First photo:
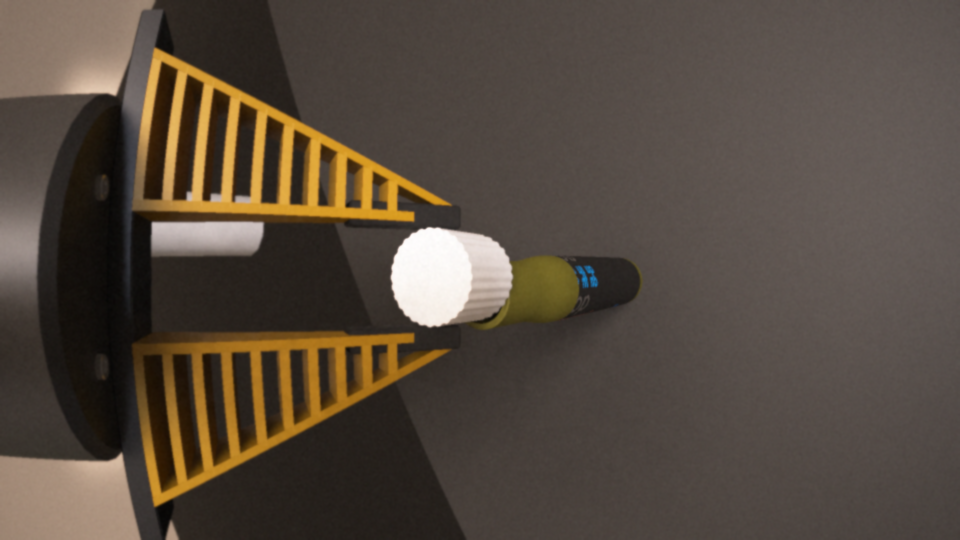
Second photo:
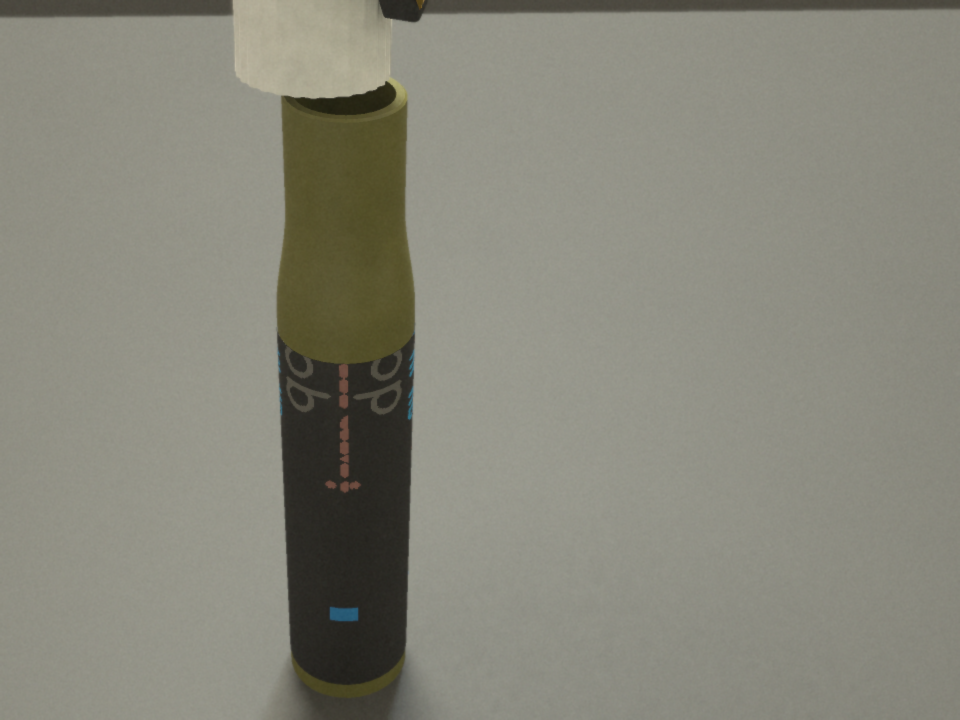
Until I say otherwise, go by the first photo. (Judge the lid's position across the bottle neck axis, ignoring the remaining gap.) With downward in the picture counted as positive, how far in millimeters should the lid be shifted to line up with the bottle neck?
+5.3 mm

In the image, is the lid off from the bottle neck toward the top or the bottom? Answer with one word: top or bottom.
top

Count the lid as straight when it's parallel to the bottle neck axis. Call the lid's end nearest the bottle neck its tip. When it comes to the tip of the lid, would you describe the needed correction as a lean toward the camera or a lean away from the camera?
Toward
